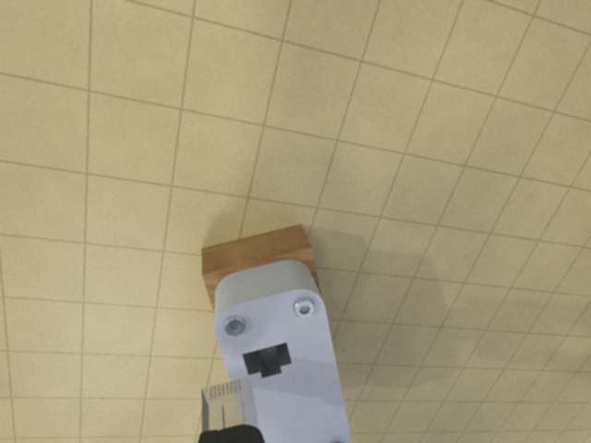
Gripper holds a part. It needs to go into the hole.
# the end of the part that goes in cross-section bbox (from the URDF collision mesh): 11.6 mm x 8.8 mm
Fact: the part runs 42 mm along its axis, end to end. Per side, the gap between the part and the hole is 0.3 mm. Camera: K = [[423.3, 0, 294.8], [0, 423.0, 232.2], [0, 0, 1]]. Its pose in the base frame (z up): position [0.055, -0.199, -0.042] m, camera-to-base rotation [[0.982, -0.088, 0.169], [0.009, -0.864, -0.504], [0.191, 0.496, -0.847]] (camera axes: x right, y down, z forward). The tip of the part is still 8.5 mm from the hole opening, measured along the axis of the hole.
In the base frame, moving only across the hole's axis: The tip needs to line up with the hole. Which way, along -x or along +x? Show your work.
Move right ≈ 10.7 mm, along [1.00, 0.02, 0.03]
Move farther from the camera ≈ -1.3 mm, along [0.01, -0.99, 0.16]
x: 10.7 × 1.0 + -1.3 × 0.01 = 10.7 mm
=> +x
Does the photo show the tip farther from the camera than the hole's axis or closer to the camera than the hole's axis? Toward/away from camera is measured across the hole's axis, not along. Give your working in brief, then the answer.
Tip at [228, 390], hole at [267, 358]
Gap along the axis ≈ 8.5 mm
Pushed straight in, it lands at [227, 368]
Its miss has a component of 4.1 px farther from the camera
Scale that way ≈ 3.07 px/mm
Offset = 4.1 / 3.07 = 1.3 mm
=> farther
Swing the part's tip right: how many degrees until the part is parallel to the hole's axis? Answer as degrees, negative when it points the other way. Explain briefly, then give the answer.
Tip at [228, 390]
10 mm back along its center line: [230, 425]
If it were straight, that would be at [228, 420]
The difference has a component of 1.3 px right
At about 4.48 px/mm, that's 1.3 / 4.48 = 0.3 mm
Its tail end leans asin(0.3 / 10) = 2° that way, so its tip points left
=> 2
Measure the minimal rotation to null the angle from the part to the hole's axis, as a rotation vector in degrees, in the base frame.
[-9, -2, 0]
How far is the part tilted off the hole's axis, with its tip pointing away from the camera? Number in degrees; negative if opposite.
-9
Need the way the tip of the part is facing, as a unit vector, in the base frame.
[0.00, -0.01, -1.00]
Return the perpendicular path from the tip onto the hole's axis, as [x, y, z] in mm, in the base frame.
[10.7, 1.5, 0.1]
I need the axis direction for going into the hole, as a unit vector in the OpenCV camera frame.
[-0.16, -0.35, 0.92]
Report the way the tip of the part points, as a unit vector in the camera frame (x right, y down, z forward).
[-0.19, -0.49, 0.85]
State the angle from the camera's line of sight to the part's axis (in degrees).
50 degrees
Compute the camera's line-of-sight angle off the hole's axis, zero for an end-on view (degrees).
38 degrees
